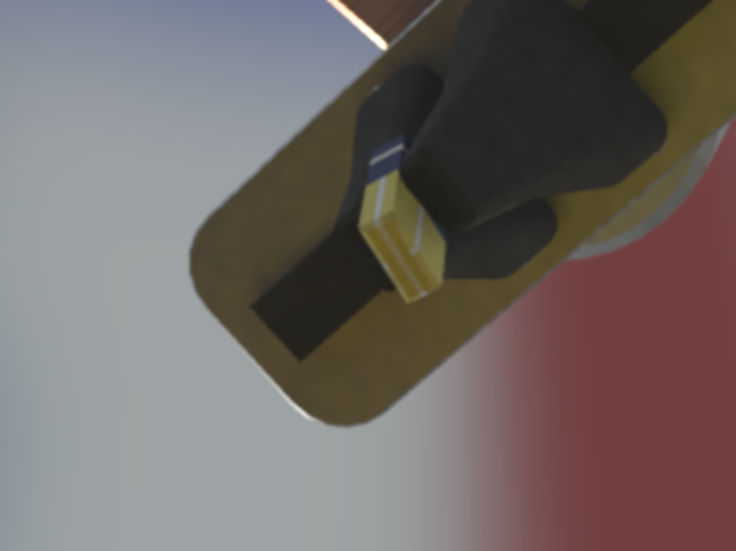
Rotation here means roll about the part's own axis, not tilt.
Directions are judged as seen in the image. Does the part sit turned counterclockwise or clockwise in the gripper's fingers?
Clockwise

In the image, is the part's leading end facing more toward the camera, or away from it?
Toward
